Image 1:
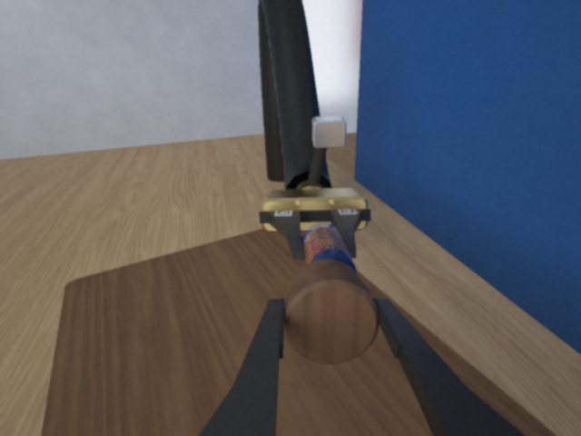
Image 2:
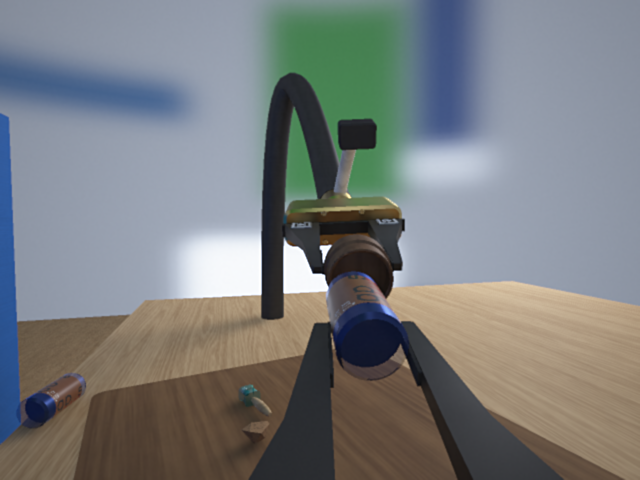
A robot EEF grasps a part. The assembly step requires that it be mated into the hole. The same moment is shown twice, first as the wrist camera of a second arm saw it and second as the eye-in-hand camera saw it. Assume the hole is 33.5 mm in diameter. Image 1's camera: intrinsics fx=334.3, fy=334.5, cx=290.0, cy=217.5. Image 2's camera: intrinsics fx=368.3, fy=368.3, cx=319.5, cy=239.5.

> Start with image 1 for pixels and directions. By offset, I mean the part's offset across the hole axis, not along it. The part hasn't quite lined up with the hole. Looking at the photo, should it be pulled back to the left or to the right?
It should be pulled back to the left.
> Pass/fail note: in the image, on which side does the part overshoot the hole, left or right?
Right
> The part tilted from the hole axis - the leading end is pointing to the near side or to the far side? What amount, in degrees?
4° to the far side
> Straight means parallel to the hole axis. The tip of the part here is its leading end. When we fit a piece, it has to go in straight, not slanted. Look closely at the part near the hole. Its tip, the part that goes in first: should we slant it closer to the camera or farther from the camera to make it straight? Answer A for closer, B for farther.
A
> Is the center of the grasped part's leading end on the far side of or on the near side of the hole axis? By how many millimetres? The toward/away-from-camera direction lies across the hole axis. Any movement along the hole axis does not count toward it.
2.0 mm to the far side
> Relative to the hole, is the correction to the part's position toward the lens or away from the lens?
Toward the lens
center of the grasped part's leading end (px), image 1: (333, 276)
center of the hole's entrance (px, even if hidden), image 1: (325, 293)
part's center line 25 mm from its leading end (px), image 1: (327, 258)
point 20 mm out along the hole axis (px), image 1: (321, 276)
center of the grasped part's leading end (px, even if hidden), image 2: (352, 296)
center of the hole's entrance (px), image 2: (360, 281)
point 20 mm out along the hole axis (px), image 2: (365, 294)
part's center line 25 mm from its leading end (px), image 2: (359, 314)
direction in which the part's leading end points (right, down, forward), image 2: [-0.05, -0.18, 0.98]
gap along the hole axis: 20.5 mm
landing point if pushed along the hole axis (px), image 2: (348, 281)
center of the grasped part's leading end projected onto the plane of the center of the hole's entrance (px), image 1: (338, 293)
